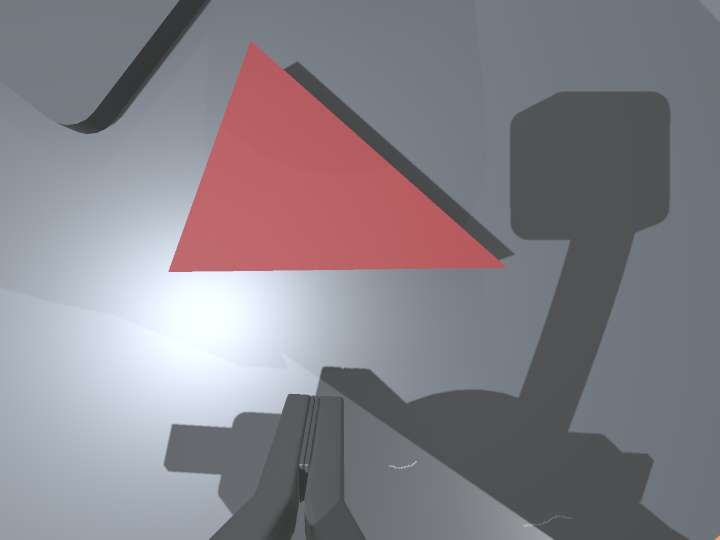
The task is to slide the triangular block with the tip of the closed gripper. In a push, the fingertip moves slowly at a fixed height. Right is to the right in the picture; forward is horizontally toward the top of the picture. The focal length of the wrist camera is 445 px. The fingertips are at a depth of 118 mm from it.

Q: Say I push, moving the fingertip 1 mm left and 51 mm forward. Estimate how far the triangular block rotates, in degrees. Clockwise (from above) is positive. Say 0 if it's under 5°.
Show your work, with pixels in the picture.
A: The push goes from (315, 414) to (311, 219).
In the picture, it goes mostly up.
The center of mass is at (313, 199).
The push's line passes through the center of mass.
Pushing up, through the center of mass, slides it with almost no turn.
Answer: 0

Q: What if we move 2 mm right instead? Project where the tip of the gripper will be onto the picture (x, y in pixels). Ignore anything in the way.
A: (321, 412)

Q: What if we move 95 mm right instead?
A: (676, 414)
